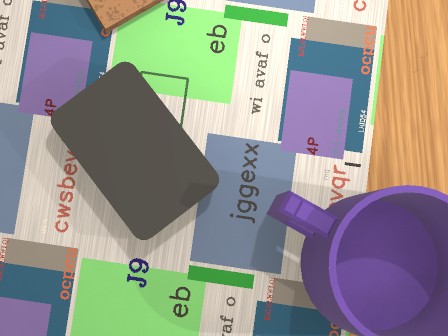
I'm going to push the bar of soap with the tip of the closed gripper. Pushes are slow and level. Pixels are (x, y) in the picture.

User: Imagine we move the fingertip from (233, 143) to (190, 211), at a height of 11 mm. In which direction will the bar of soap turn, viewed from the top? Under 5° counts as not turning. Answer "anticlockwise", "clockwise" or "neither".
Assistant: clockwise
